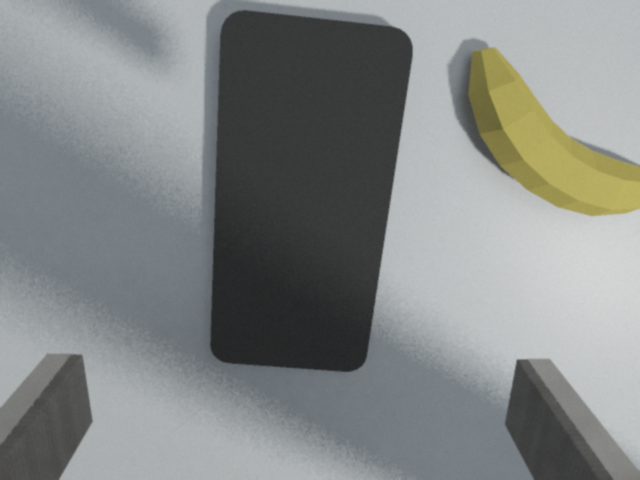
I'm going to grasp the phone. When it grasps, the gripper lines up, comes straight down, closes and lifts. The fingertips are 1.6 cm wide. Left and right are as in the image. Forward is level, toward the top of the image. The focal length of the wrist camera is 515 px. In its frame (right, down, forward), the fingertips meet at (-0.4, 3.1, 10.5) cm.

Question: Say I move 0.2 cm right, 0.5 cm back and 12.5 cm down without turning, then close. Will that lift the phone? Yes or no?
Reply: No

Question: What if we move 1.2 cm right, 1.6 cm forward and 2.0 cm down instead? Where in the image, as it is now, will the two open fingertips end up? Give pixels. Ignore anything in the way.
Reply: (163, 274) and (536, 280)

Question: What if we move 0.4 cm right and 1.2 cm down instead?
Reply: (125, 354) and (506, 358)

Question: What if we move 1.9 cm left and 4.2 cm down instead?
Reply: (80, 296) and (388, 300)

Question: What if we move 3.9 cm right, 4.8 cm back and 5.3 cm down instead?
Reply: (292, 410) and (547, 411)
